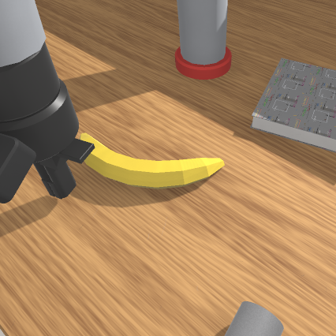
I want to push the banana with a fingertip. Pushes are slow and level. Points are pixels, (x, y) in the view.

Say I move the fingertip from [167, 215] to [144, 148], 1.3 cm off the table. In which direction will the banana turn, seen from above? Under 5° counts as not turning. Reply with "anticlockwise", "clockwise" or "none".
anticlockwise
